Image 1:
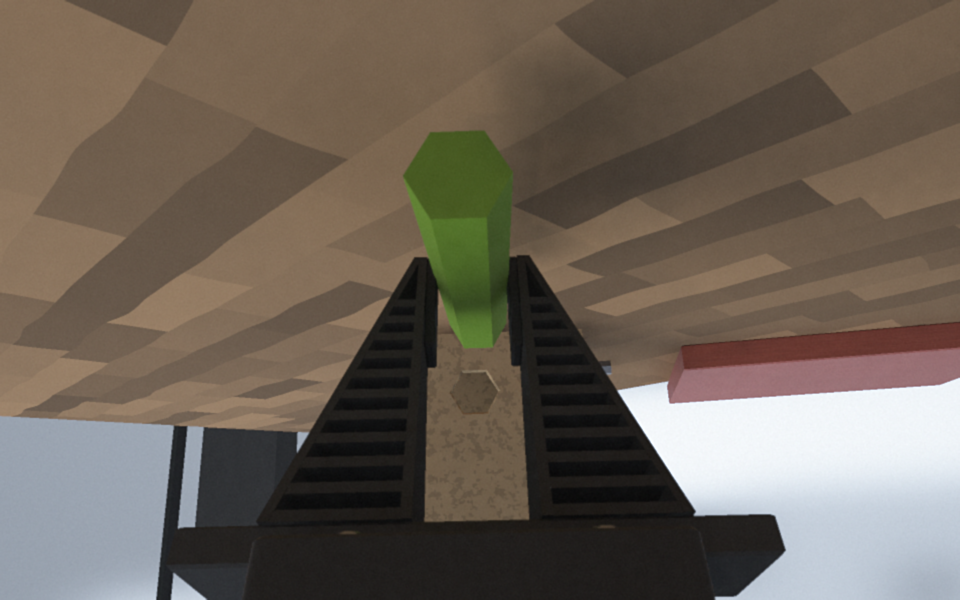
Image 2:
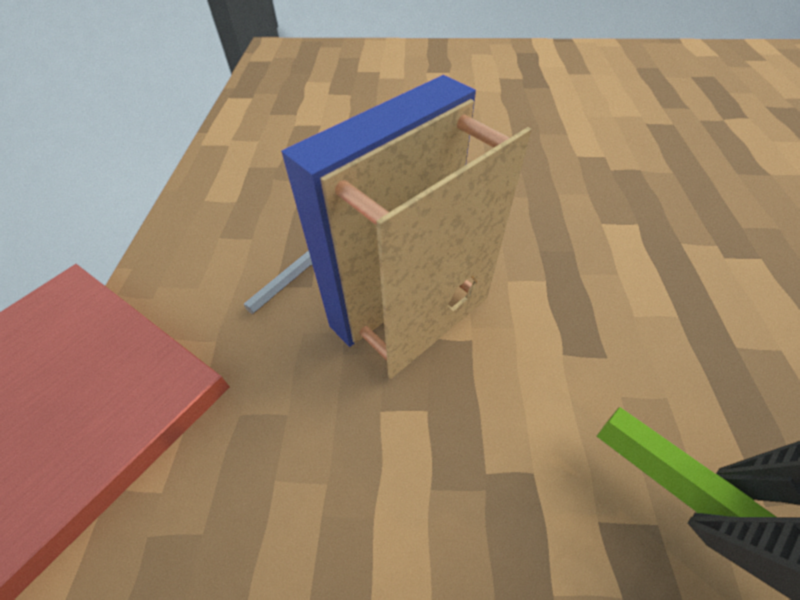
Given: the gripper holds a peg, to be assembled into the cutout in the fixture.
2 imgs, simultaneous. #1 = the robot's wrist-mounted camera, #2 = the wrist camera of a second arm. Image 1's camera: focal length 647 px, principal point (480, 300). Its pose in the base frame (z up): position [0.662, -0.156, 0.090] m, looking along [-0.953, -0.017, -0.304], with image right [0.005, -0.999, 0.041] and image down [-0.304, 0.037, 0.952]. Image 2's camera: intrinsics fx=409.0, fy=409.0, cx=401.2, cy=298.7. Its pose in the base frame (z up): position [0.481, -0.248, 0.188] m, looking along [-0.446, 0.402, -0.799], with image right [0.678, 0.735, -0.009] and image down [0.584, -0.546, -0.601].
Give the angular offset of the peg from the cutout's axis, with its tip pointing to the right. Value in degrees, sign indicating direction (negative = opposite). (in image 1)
1.9
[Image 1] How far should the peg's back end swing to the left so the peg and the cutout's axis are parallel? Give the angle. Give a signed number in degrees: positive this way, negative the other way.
-1.9
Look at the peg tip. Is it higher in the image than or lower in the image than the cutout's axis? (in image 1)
Higher
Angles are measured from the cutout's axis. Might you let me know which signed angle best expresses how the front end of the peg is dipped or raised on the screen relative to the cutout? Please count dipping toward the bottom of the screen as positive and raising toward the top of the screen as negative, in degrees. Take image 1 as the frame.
-2.1°
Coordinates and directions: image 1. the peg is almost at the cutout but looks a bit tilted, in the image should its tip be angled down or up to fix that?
its tip should be angled down.
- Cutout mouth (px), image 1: (474, 391)
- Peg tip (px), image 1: (478, 323)
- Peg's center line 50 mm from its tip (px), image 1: (470, 265)
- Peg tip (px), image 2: (607, 422)
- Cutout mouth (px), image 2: (462, 293)
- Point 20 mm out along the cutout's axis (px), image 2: (499, 322)
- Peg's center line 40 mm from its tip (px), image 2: (725, 507)
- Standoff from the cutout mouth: 72.5 mm
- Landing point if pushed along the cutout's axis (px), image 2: (459, 304)
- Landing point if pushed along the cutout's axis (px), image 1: (477, 375)
